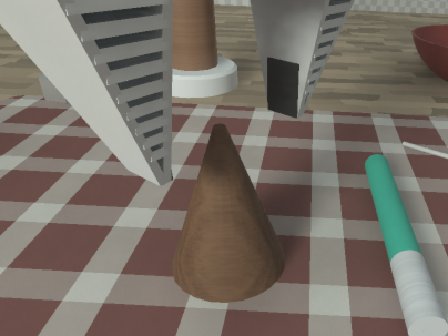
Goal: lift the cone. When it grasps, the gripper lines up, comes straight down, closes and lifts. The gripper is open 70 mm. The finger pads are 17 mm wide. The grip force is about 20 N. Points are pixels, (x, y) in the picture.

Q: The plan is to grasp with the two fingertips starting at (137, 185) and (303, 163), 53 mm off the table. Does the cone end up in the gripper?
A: Yes.
